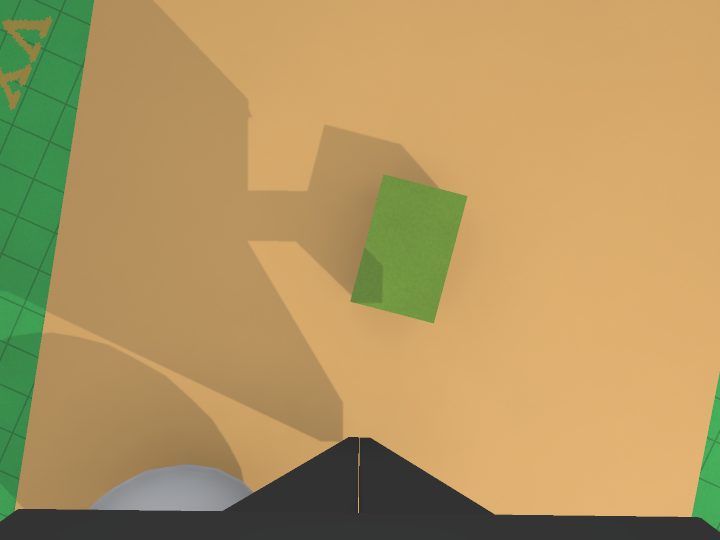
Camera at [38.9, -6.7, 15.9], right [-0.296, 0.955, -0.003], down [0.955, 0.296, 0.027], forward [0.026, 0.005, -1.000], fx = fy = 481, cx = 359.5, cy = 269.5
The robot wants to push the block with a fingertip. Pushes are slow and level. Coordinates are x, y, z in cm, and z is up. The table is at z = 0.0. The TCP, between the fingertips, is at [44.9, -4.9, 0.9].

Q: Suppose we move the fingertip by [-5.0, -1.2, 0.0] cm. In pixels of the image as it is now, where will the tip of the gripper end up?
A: [369, 293]

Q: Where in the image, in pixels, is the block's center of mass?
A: [405, 249]

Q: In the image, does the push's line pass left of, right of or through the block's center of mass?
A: Left of it

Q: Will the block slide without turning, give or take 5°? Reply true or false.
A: false
